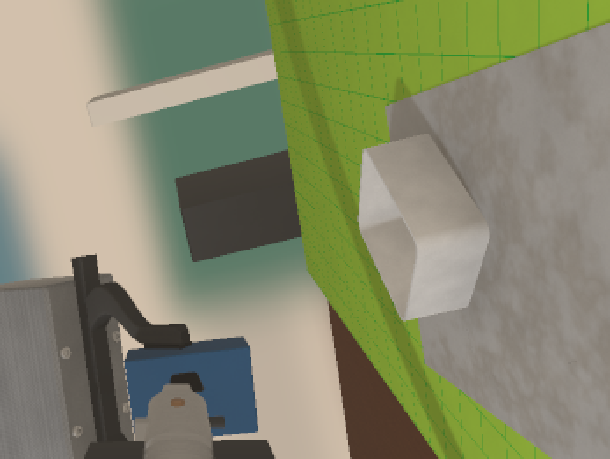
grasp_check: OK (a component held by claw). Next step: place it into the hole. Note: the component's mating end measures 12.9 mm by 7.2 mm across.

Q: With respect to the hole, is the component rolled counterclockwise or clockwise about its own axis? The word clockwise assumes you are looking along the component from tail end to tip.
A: Clockwise
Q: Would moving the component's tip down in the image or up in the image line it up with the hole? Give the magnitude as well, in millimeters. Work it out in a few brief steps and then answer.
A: Tip at (177, 393), hole at (185, 383)
Gap along the axis ≈ 10.8 mm
Pushed straight in, it lands at (176, 386)
Its miss has a component of 3.2 px down in the image
Scale that way ≈ 2.63 px/mm
Offset = 3.2 / 2.63 = 1.2 mm
Final answer: Up, 1.2 mm
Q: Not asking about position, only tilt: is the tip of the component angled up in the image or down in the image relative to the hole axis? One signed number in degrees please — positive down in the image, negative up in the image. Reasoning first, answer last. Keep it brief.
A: Tip at (177, 393)
50 mm back along its center line: (178, 442)
If it were straight, that would be at (178, 442)
The difference has a component of 0.0 px up in the image
At about 3.51 px/mm, that's 0.0 / 3.51 = 0.0 mm
Its tail end leans asin(0.0 / 50) = 0° that way
Final answer: 0
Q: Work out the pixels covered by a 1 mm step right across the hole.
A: 2.7
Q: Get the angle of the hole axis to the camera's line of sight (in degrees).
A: 14 degrees
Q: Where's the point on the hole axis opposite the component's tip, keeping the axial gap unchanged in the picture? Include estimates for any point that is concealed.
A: (185, 390)
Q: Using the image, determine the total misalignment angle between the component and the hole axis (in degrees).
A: 0 degrees
